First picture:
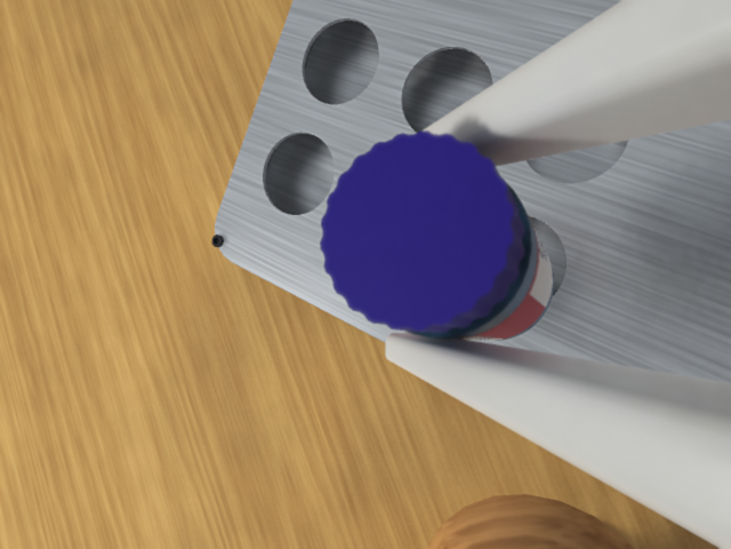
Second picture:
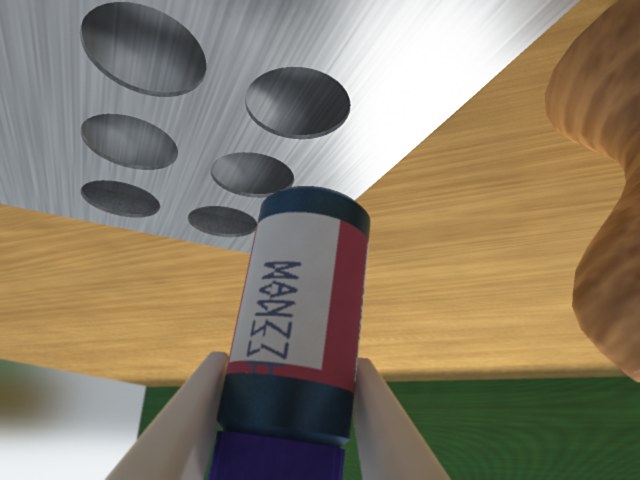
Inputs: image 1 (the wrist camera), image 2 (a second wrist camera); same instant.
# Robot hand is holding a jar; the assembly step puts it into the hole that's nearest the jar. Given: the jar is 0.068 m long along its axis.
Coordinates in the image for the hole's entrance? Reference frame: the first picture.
(513, 263)
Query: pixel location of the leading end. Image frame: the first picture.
(494, 283)
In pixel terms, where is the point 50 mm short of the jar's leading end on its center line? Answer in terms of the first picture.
(443, 251)
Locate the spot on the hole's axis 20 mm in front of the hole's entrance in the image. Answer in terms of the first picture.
(503, 260)
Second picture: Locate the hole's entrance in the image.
(297, 106)
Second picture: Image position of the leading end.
(316, 211)
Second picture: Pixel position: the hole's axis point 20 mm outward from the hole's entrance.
(294, 163)
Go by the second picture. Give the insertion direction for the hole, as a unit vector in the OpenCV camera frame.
[0.03, -0.91, 0.41]
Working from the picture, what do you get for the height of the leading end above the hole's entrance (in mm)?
34.5 mm
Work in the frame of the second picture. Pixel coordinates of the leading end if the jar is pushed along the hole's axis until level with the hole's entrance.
(319, 108)
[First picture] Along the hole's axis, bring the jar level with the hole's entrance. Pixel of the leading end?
(512, 283)
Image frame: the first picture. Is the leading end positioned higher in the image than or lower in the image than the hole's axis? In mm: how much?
Lower, 6.5 mm
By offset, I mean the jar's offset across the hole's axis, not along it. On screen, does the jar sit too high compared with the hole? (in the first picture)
No
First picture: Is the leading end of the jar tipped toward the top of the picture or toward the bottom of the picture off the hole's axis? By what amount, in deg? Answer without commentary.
Down, 6°
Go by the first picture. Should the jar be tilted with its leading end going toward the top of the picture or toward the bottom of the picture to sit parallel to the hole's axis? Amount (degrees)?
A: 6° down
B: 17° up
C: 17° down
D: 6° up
D
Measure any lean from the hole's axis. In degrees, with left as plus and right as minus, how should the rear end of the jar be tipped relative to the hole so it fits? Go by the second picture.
-6°
